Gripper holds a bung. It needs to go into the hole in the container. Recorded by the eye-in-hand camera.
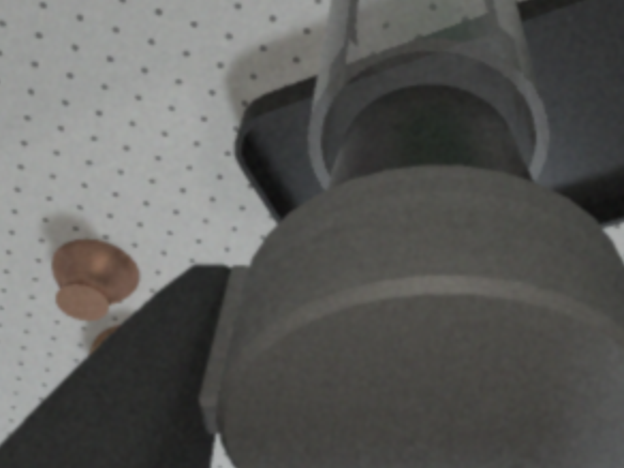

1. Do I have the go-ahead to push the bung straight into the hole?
Yes. It's lined up and straight, so push it straight in.
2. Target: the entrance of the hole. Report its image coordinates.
(428, 146)
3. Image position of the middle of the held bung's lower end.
(428, 159)
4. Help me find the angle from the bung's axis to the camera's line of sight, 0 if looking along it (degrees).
36.4
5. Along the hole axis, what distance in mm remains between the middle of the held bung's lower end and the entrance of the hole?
3 mm
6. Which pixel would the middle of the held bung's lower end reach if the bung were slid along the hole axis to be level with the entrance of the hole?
(427, 145)
